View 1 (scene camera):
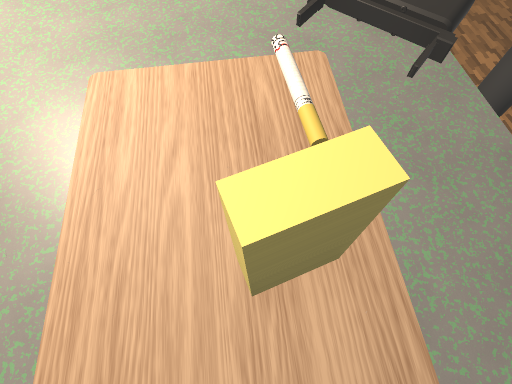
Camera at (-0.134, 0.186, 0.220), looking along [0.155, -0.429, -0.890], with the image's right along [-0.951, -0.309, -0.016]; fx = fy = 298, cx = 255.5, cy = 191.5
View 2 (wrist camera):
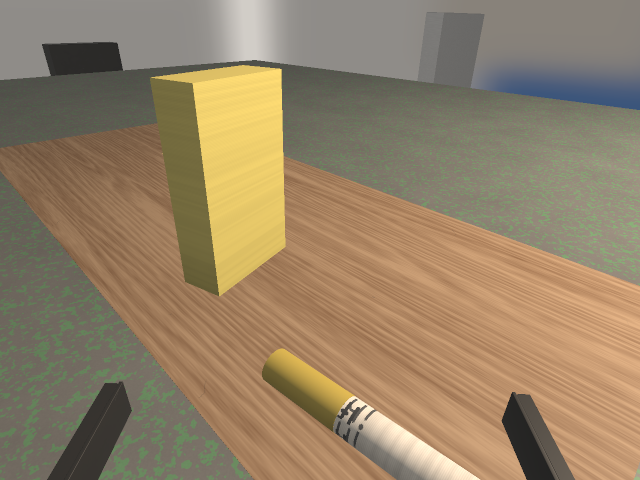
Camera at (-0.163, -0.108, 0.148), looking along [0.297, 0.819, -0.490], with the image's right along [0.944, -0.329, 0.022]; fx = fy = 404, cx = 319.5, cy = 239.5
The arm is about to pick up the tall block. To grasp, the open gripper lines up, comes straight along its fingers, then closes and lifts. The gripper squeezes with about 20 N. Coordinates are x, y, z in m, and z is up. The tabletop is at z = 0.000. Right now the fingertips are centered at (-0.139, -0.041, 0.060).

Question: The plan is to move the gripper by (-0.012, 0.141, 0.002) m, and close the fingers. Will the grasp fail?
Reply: Yes.
